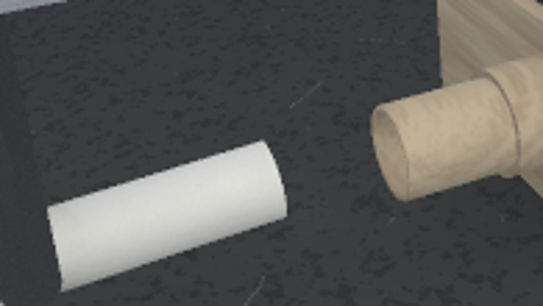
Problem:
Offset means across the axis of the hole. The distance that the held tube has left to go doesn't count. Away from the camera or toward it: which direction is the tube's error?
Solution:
Away from the camera.
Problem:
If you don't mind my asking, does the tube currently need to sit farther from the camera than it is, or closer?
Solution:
closer
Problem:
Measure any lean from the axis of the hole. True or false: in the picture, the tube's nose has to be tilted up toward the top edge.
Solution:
False
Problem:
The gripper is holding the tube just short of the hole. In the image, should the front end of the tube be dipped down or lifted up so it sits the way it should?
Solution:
down
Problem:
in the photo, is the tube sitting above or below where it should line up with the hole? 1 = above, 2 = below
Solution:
1
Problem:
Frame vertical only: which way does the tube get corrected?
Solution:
Toward the bottom
